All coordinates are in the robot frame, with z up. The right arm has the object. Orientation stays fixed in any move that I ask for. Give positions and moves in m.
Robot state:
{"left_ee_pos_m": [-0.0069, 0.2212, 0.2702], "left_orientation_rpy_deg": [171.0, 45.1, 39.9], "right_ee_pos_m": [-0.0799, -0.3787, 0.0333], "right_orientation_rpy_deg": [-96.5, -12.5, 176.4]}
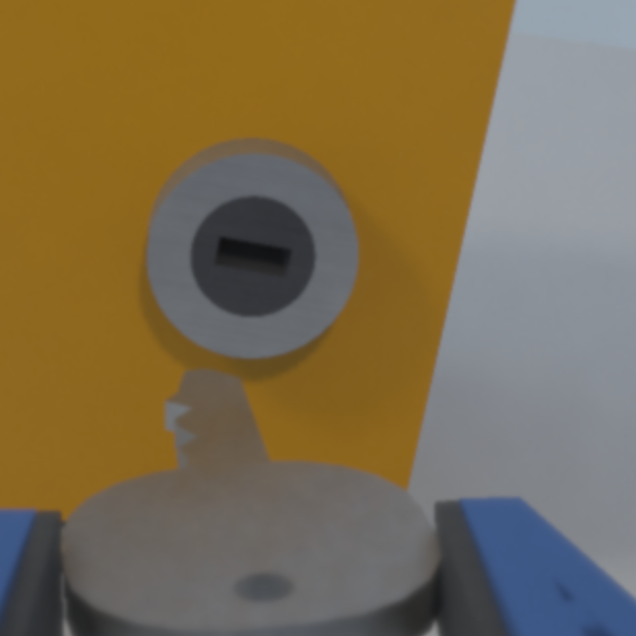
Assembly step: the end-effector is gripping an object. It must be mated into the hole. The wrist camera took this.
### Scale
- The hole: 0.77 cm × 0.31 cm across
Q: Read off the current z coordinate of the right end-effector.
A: 0.0333 m
